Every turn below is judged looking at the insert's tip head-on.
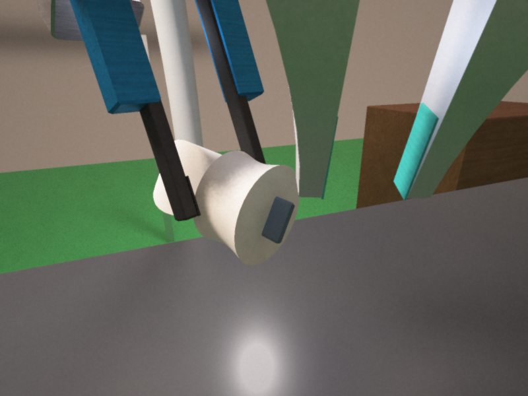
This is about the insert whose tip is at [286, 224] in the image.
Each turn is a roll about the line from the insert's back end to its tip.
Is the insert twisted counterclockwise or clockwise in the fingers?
Clockwise
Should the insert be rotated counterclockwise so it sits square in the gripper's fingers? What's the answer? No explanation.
Yes
